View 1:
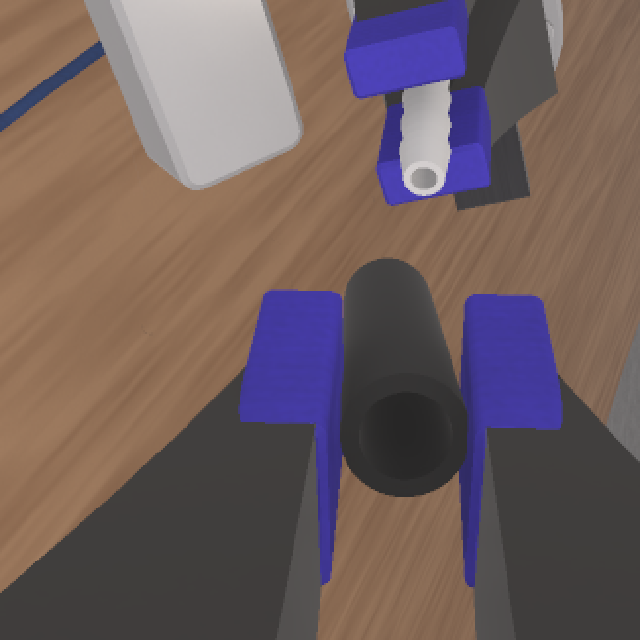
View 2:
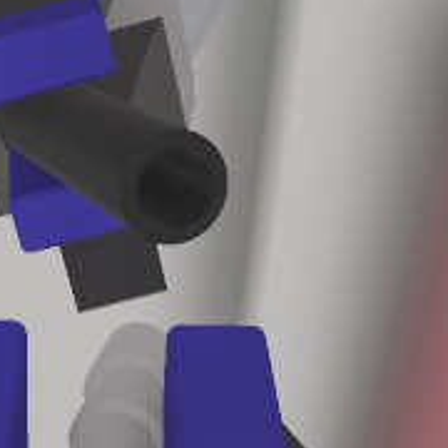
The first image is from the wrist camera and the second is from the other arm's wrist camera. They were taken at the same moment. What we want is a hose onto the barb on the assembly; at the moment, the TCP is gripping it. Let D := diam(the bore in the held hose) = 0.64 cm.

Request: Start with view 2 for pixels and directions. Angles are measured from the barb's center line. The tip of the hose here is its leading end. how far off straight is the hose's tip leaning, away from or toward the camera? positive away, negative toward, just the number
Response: -16°
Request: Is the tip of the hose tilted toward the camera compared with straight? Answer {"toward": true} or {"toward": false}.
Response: {"toward": true}
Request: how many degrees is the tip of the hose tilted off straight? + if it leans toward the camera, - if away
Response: +16°
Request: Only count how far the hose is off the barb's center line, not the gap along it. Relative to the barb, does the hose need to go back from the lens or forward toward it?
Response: Back from the lens, 3.6 mm.
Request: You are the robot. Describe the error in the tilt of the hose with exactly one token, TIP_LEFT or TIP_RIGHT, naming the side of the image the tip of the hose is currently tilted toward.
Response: TIP_RIGHT
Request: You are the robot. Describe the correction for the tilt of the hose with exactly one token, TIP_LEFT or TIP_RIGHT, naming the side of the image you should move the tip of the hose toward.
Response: TIP_LEFT
